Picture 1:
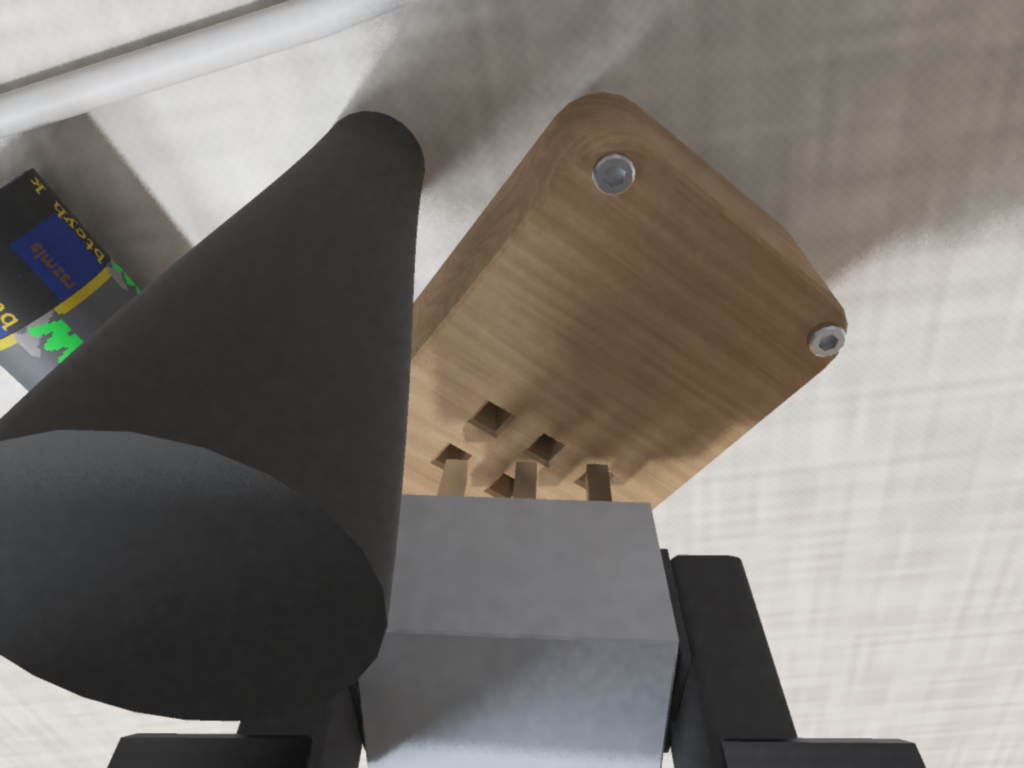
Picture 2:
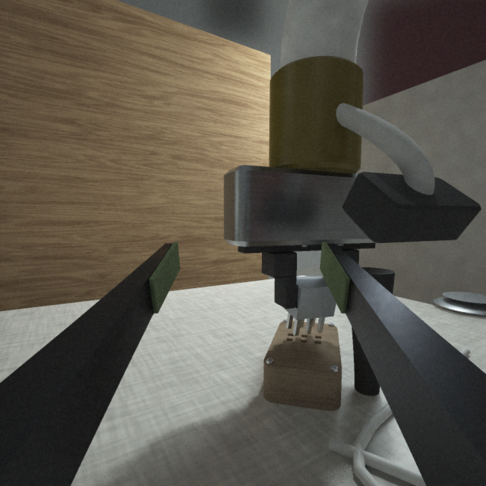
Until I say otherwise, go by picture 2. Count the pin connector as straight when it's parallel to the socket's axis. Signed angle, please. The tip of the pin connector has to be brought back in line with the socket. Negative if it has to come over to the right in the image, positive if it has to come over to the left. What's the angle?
-8°
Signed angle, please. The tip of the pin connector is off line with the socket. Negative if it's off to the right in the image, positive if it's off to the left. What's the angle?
8°
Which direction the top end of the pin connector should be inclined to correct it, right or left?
It should be inclined to the left.
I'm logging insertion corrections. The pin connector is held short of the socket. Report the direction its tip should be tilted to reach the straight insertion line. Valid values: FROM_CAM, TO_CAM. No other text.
TO_CAM
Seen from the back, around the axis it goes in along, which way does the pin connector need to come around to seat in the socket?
Clockwise
